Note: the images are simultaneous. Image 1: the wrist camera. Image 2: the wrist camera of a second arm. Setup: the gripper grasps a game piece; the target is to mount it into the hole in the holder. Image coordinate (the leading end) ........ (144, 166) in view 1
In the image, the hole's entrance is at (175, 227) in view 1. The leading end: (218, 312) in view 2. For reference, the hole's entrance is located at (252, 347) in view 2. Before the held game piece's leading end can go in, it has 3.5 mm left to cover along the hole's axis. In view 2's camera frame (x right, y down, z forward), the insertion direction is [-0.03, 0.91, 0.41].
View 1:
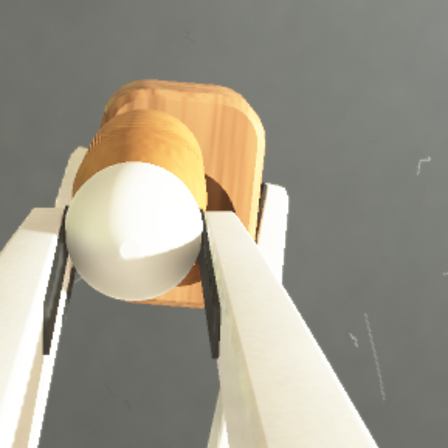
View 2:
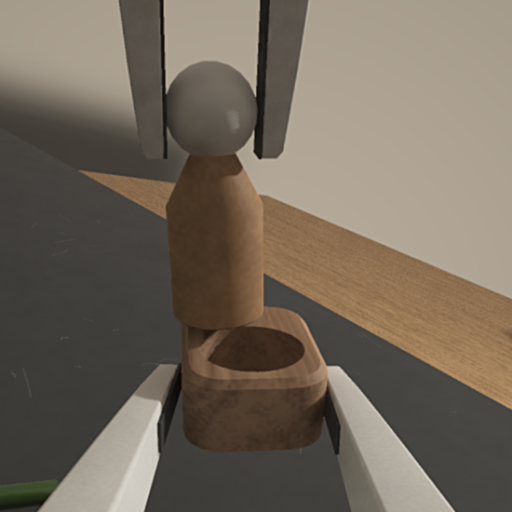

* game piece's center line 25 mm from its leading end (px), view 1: (139, 198)
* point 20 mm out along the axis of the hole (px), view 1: (179, 259)
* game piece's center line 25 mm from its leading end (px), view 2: (214, 204)
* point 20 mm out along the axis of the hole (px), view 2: (254, 258)
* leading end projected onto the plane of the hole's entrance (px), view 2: (218, 326)
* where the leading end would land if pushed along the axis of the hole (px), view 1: (144, 162)
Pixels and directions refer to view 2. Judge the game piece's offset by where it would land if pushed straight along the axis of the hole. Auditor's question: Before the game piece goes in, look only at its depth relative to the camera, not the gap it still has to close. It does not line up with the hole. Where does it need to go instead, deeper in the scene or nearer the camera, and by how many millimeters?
Nearer the camera, 11 mm
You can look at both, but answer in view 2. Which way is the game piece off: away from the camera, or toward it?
away
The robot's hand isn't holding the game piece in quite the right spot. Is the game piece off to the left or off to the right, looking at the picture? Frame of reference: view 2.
It's off to the left.
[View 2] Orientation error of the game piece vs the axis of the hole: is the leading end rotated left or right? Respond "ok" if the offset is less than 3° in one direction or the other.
ok
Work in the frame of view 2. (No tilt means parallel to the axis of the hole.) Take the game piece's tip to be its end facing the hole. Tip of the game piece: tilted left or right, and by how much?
Right by 2°
